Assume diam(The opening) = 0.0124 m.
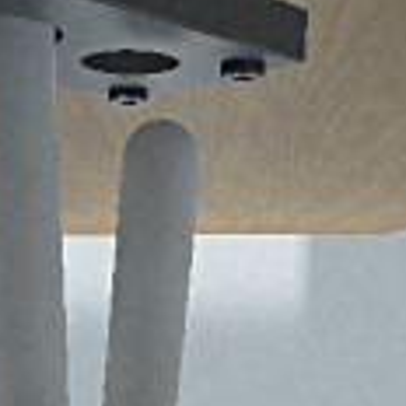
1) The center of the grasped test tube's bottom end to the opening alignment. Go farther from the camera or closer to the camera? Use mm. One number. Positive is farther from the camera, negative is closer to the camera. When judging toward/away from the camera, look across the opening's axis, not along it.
-0.2
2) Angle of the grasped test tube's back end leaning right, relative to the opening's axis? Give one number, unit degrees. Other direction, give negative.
-6
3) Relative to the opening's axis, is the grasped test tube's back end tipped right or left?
left
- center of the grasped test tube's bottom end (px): [165, 120]
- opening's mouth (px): [130, 63]
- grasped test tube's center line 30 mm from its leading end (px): [143, 361]
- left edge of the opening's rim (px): [79, 62]
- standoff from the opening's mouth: 6.4 mm
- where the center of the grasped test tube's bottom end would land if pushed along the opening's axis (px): [165, 63]
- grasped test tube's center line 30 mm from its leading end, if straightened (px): [167, 362]
